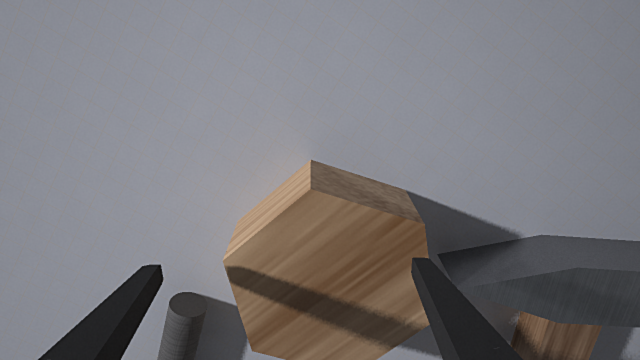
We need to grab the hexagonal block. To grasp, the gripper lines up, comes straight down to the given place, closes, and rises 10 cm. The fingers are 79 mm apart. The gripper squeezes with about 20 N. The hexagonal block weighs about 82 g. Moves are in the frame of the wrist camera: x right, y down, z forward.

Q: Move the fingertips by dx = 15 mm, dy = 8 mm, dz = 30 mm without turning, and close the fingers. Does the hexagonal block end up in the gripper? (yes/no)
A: yes

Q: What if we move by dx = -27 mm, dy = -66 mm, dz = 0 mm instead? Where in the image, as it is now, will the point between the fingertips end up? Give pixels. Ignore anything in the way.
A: [201, 59]

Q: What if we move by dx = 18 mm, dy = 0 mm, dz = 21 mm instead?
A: [340, 256]

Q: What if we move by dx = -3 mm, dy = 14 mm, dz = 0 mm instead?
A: [278, 311]

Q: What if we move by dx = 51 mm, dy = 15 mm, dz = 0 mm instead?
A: [449, 317]

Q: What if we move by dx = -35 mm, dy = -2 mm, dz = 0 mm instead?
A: [177, 261]

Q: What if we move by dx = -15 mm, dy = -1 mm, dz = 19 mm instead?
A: [249, 253]
